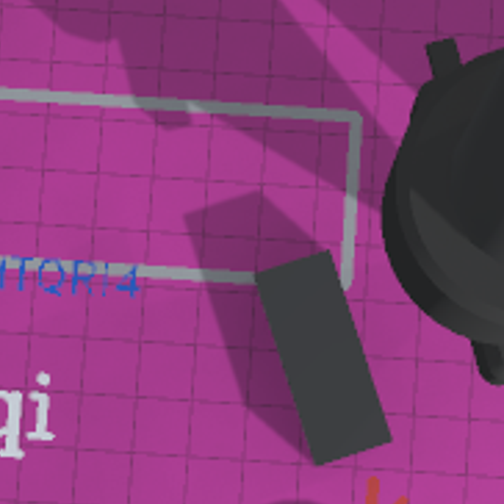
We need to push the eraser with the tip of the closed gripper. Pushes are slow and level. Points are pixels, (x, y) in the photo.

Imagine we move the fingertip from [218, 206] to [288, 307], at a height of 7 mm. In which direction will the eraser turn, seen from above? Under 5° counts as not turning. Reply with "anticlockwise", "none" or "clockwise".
none
